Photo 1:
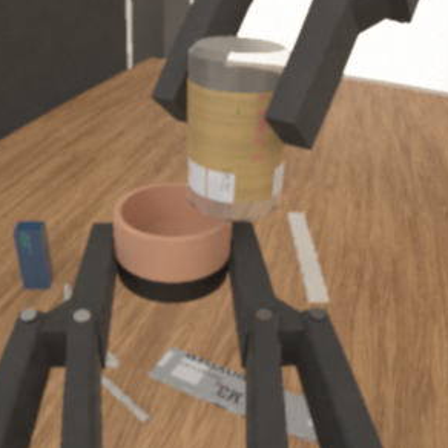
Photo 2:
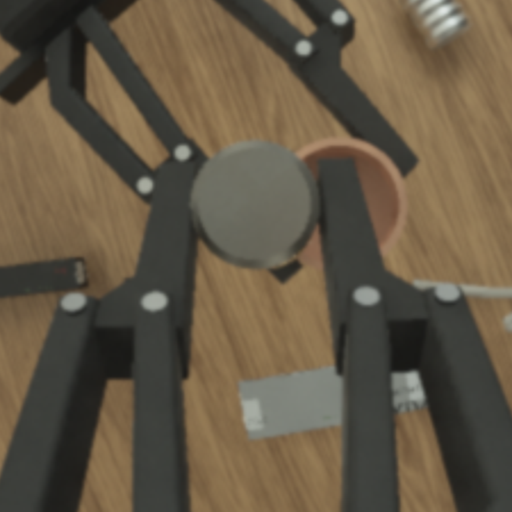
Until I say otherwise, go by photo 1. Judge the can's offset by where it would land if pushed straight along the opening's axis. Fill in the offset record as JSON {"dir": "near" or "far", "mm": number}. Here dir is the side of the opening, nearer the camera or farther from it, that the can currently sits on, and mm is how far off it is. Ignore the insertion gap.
{"dir": "near", "mm": 9.4}
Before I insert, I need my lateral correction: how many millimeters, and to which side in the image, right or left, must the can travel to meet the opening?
19.1 mm, left
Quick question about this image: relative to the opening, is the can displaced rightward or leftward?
It's displaced rightward.
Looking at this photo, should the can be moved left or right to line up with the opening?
It should be moved left.
